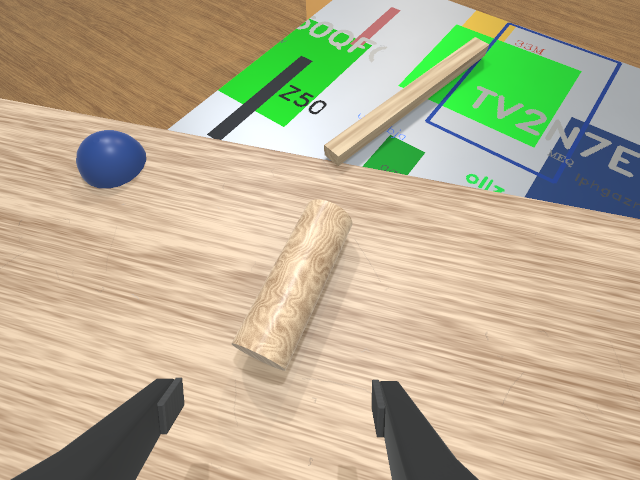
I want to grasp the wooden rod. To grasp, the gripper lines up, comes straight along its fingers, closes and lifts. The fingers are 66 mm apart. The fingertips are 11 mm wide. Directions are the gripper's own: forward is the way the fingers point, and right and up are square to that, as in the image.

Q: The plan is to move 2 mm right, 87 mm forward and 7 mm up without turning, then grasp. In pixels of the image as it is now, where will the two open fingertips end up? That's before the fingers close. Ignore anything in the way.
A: (244, 288) and (357, 289)

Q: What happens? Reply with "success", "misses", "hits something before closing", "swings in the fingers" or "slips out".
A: slips out
